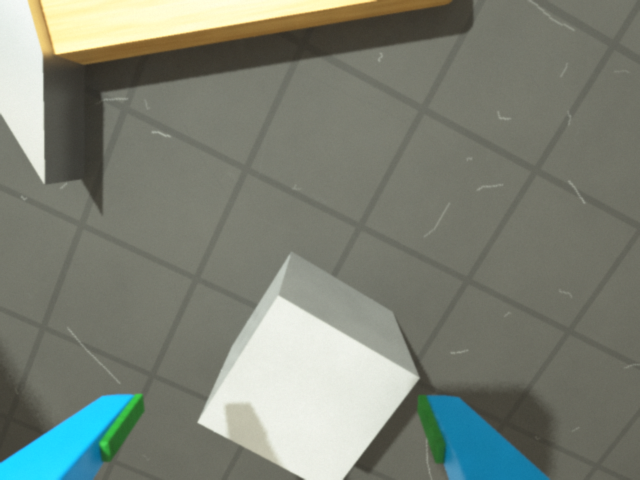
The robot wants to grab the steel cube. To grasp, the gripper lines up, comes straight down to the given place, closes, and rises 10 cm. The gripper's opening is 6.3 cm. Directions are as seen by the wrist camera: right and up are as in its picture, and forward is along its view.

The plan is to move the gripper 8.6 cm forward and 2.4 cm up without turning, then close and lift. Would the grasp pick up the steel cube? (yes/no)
no

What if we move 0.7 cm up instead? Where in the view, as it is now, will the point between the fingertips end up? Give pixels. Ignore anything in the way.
[280, 372]

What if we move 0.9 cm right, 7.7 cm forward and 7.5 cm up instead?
[320, 150]

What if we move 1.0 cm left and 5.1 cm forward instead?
[265, 345]

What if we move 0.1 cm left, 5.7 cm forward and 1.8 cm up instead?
[291, 291]

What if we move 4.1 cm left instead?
[103, 402]

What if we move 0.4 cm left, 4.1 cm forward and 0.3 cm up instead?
[280, 343]

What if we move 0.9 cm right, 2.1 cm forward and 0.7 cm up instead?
[318, 347]
